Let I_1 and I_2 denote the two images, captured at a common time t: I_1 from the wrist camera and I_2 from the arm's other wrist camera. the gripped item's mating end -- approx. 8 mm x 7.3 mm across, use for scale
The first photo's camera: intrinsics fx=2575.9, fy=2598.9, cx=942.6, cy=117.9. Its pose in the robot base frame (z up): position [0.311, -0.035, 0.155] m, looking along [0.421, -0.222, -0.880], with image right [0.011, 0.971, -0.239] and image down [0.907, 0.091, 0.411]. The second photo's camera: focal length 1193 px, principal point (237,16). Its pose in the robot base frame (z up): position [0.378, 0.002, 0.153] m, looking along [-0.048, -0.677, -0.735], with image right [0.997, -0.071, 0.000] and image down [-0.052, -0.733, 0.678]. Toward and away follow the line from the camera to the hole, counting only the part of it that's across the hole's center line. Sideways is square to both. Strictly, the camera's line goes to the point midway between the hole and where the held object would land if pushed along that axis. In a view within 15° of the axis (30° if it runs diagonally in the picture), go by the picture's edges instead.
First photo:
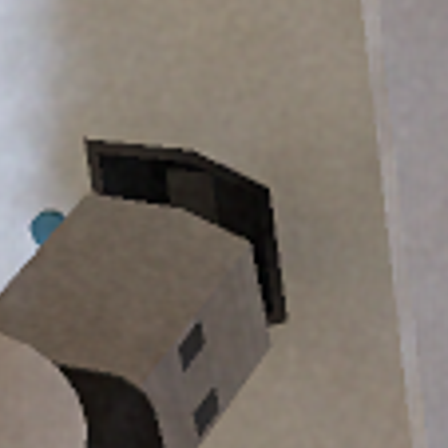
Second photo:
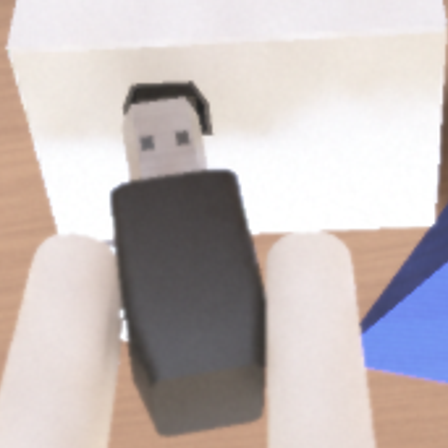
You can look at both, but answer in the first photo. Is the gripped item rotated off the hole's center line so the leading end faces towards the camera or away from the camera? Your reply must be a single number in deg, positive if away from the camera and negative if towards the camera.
-8

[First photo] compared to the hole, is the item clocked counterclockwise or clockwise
clockwise

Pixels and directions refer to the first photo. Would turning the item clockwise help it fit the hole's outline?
No.

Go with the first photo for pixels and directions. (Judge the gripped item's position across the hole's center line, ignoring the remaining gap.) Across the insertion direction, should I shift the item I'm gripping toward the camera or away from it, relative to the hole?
I should shift it away from the camera.

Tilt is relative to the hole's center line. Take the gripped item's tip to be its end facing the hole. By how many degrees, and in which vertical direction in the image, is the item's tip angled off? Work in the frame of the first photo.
7° up
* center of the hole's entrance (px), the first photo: (188,245)
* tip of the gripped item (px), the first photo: (185,278)
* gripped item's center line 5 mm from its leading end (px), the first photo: (126,353)
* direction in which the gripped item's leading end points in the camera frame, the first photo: [0.25, -0.56, 0.79]
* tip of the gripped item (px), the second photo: (159,122)
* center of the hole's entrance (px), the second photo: (166,110)
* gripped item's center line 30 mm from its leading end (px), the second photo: (204,376)
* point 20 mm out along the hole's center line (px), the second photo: (157,263)
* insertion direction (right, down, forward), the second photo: [0.00, -0.68, 0.73]
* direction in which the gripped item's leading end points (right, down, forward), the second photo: [-0.18, -0.67, 0.72]
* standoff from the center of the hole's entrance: 3 mm
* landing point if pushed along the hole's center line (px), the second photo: (161,99)
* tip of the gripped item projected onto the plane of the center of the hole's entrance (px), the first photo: (224,241)

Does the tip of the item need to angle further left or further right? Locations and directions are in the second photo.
Further right

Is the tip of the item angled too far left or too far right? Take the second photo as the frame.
Too far left
